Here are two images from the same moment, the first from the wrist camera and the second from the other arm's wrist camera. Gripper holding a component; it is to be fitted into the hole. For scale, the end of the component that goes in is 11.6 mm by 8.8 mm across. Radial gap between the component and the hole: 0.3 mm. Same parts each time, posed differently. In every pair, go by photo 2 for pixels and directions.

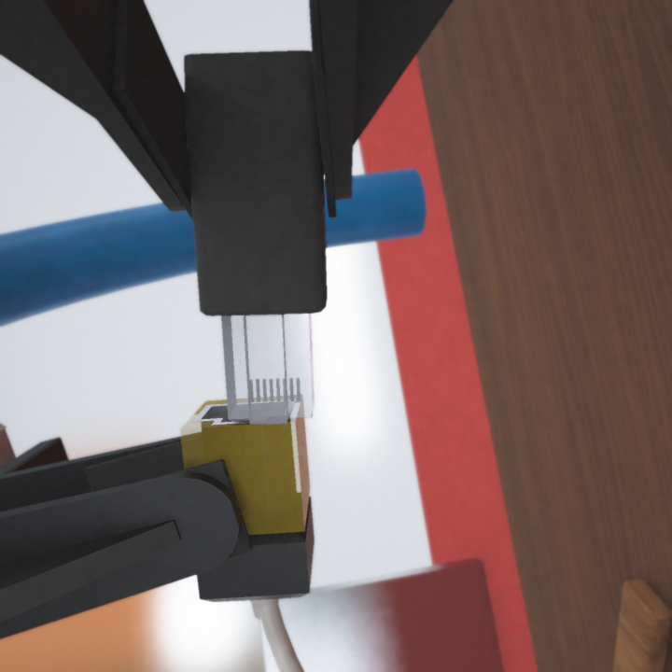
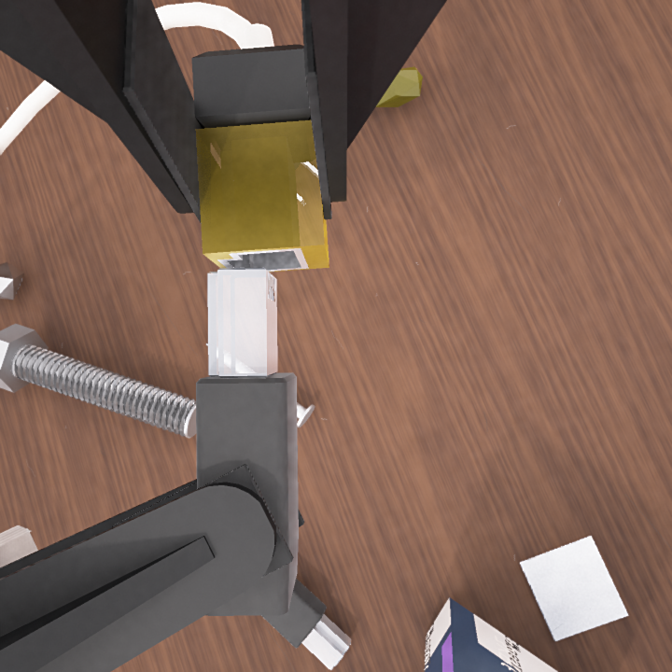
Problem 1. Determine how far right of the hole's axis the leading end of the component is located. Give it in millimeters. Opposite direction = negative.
-3.4

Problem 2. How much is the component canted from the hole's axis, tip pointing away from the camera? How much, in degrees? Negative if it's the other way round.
-3

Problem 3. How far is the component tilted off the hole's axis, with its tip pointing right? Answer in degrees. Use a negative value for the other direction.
+3

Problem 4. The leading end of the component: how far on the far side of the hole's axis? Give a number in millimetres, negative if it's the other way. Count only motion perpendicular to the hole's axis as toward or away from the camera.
+5.1

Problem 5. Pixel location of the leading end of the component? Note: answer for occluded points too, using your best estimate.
(249, 273)

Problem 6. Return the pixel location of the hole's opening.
(272, 261)

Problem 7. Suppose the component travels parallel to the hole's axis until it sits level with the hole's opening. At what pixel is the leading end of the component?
(248, 269)

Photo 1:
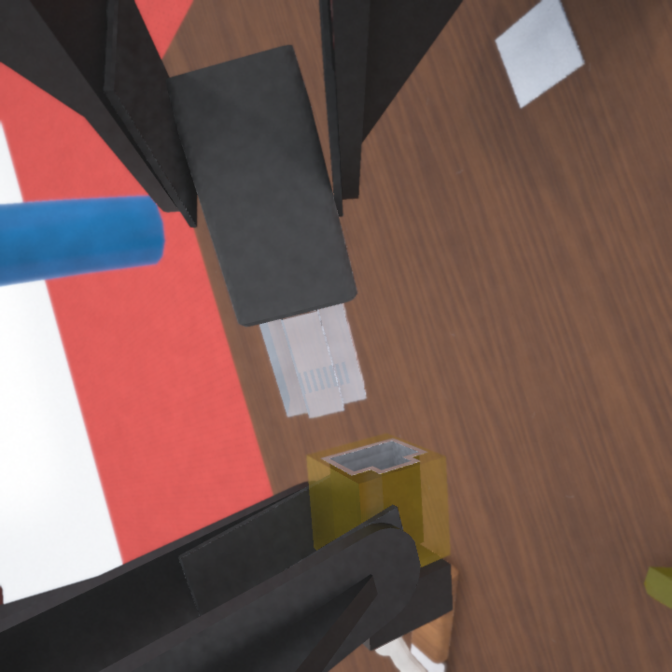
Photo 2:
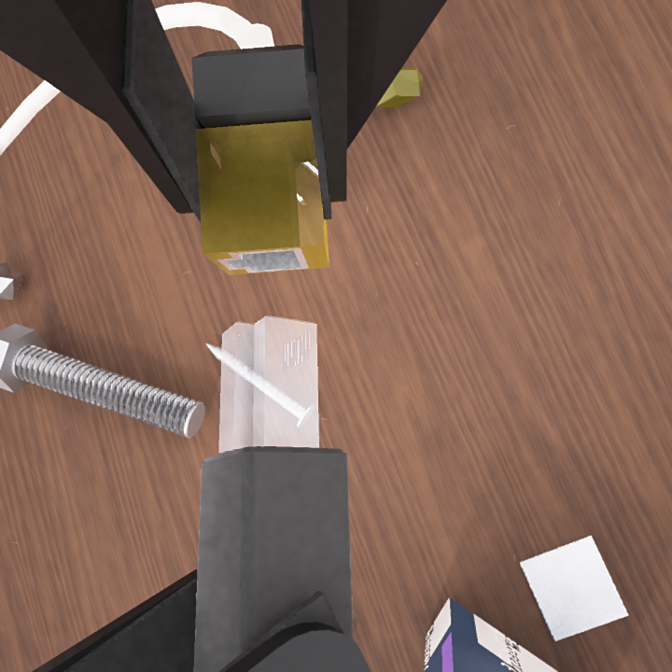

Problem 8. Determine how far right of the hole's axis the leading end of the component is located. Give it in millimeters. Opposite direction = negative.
-0.7

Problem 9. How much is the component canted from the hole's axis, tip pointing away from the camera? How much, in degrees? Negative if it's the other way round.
+13

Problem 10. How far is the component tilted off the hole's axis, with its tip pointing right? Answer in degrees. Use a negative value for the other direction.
+4

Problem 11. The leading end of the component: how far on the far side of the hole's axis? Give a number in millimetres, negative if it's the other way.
-7.4

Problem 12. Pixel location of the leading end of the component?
(271, 331)

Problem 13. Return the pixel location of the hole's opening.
(272, 261)

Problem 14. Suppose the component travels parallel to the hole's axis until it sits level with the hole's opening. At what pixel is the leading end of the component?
(266, 249)

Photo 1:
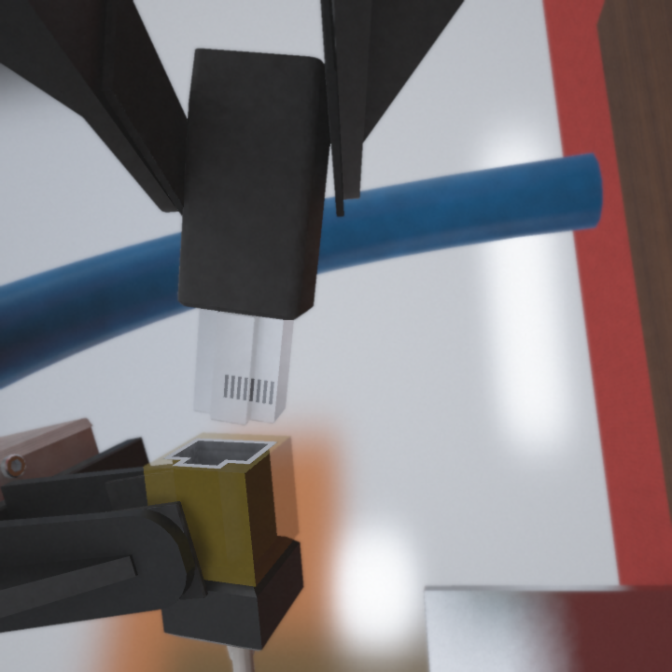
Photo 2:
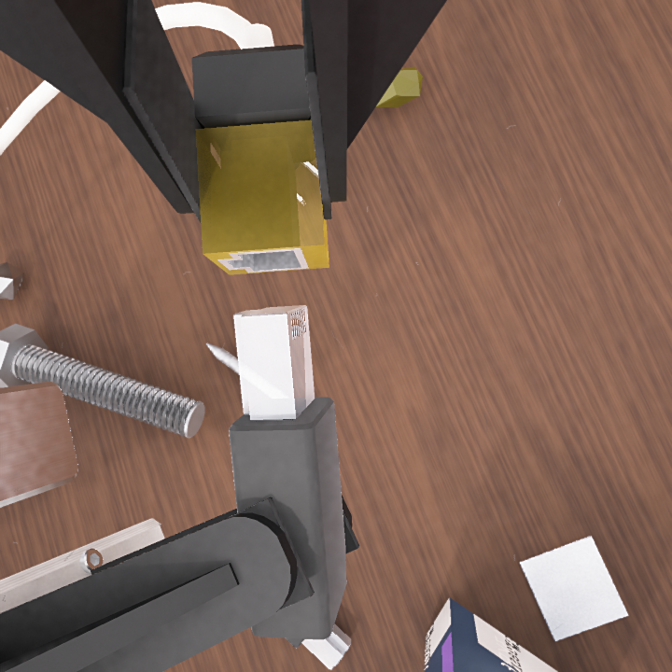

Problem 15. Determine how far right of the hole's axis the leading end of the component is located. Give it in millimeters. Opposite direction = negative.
0.0

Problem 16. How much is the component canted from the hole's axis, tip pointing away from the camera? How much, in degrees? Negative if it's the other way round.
-11

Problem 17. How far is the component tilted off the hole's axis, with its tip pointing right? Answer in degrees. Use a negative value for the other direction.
-2

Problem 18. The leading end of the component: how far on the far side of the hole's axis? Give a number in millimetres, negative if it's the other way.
+4.2

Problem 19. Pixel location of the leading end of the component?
(275, 309)

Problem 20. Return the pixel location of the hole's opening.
(272, 261)

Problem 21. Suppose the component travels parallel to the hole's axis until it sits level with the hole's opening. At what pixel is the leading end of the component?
(272, 267)
